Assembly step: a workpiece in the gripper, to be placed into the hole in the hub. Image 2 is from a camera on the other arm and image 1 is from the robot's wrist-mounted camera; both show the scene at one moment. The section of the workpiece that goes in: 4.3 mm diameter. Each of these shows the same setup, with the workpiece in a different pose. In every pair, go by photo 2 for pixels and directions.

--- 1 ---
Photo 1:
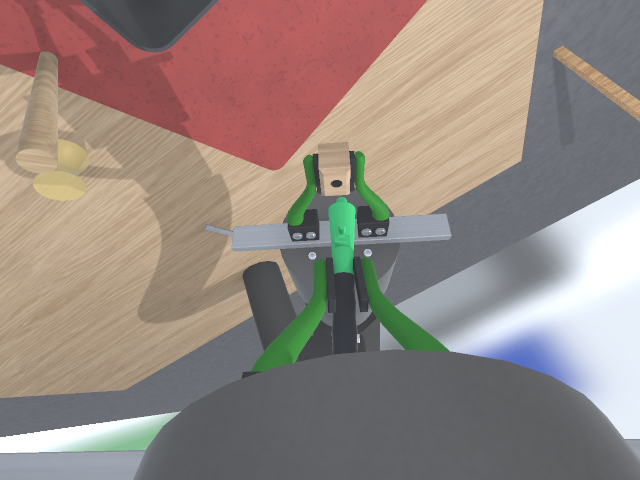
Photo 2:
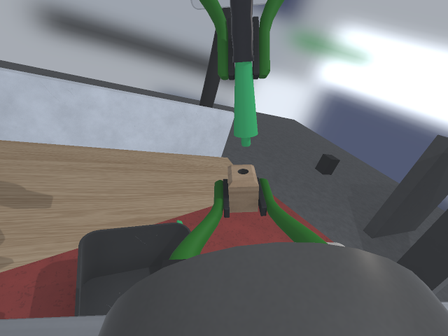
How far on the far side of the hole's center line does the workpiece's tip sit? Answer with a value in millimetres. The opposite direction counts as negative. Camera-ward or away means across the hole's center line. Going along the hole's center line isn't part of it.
4.1
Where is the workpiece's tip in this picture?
(246, 145)
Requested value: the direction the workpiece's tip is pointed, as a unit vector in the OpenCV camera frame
[0.07, 0.90, 0.44]

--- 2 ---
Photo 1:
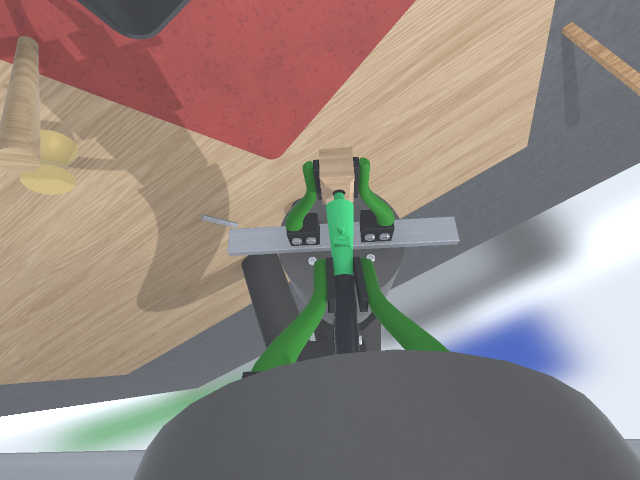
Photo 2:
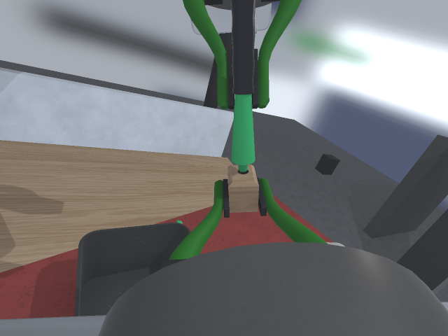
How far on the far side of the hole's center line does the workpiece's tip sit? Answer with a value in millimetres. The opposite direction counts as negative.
0.0
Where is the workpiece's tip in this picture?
(243, 169)
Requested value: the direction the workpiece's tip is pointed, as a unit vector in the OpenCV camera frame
[0.04, 0.87, 0.49]

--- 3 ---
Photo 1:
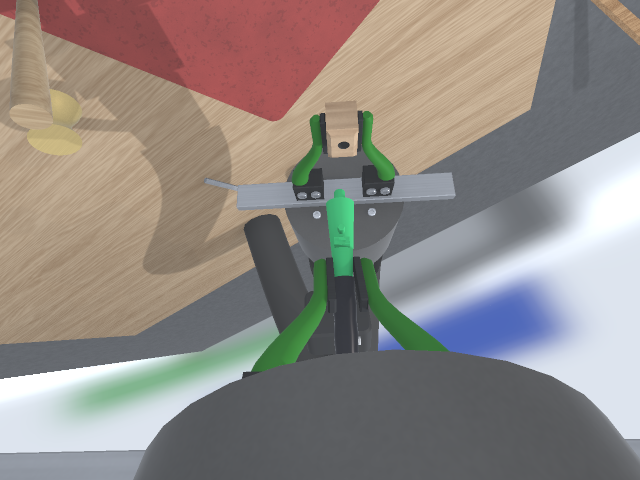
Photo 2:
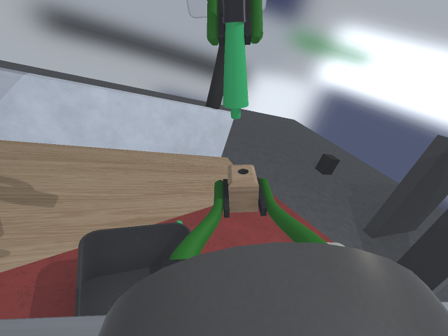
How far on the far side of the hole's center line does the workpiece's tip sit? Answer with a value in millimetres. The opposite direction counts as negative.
4.1
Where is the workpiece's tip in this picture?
(235, 117)
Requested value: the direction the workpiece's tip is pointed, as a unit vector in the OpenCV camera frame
[0.04, 0.87, 0.49]
